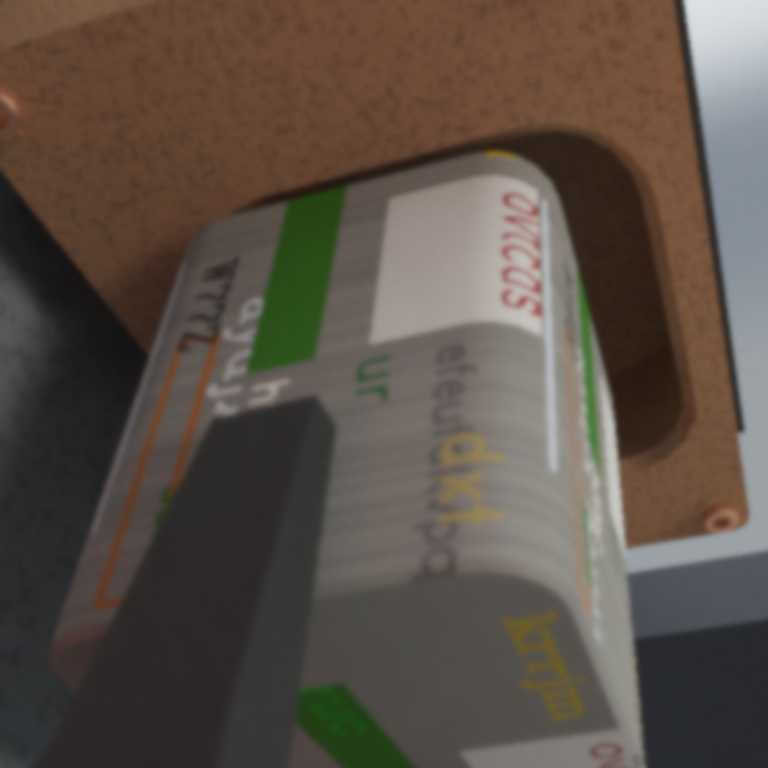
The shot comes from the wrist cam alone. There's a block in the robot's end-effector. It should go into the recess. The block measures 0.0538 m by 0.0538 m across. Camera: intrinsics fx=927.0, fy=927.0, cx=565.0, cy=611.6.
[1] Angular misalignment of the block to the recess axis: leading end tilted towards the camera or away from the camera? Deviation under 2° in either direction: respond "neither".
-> neither
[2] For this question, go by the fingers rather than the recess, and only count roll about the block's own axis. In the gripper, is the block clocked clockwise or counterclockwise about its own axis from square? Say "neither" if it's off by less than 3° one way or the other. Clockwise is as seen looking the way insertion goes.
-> neither
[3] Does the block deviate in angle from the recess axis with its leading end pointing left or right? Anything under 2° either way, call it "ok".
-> ok
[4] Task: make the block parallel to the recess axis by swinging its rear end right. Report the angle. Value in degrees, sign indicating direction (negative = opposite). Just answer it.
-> -1
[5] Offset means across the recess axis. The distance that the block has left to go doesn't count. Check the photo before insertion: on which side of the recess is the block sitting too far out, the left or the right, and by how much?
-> The left, 9 mm
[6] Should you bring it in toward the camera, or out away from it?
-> Out away from it
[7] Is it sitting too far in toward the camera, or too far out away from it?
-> Too far in toward the camera
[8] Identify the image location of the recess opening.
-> [472, 356]
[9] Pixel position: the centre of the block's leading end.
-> [417, 344]
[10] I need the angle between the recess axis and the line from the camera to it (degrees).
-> 40°
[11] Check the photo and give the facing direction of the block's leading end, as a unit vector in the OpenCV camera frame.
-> [-0.03, -0.82, 0.57]
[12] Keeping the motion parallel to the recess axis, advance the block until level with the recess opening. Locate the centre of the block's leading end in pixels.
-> [418, 341]
